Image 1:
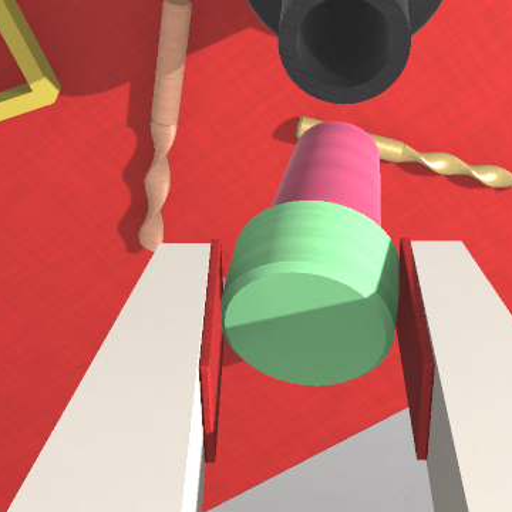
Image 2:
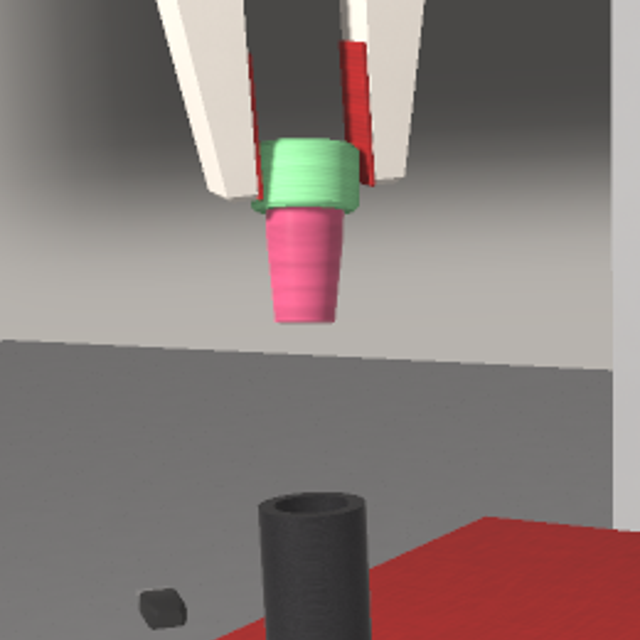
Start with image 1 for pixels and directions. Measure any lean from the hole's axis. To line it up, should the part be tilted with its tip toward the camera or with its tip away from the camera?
Tilt it 8° with its tip away from the camera.

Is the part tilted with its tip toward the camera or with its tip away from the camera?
It's tilted 8° with its tip toward the camera.

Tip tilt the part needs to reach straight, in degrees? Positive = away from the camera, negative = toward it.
+8°

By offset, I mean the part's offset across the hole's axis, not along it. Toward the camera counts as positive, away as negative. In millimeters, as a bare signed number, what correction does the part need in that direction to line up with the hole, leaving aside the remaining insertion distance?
0.7

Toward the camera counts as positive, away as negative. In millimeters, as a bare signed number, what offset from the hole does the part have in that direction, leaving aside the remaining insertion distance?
-0.7

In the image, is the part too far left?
Yes

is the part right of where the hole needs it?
no

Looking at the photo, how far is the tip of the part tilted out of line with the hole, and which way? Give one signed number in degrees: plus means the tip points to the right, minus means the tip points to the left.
6°

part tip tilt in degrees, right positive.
6
